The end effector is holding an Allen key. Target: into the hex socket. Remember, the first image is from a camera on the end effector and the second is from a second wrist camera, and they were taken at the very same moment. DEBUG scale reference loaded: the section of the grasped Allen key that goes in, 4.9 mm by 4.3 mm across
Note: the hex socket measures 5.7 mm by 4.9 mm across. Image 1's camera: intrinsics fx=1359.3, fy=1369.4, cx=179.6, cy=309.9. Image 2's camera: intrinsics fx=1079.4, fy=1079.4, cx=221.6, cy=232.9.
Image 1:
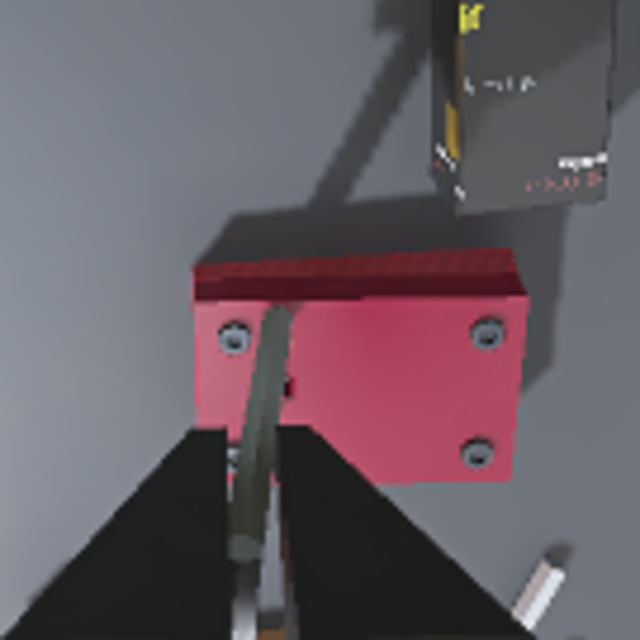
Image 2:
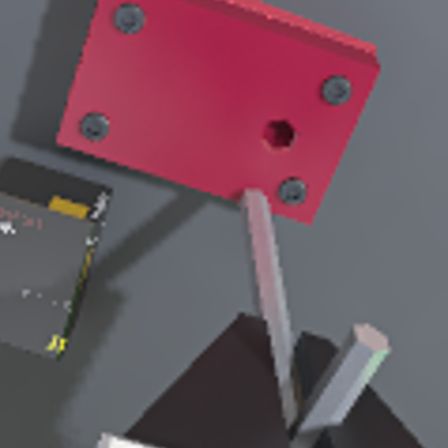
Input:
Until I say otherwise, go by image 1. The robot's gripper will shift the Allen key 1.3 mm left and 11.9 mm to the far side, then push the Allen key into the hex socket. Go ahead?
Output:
Not yet. Swing the Allen key's rear end 6° right and 4° to the far side, pivoting on its leading end. Roll it 4° counterclockwise, as seen from its rear end. Then make that move, and push it straight in.
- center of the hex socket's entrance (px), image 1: (275,388)
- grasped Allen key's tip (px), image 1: (277,320)
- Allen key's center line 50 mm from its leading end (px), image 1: (248,512)
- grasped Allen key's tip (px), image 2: (253,199)
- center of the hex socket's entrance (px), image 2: (279,136)
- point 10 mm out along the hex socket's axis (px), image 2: (280,161)
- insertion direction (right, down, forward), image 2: [0.02, -0.49, 0.87]
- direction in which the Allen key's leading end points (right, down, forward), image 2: [-0.06, -0.57, 0.82]
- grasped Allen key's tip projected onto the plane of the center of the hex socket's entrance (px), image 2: (253,195)
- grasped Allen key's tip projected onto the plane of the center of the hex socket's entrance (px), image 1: (277,315)
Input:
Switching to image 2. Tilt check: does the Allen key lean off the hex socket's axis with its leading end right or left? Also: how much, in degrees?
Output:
left, 5°
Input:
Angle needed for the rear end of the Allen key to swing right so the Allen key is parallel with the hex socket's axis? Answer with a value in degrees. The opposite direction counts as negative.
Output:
-5
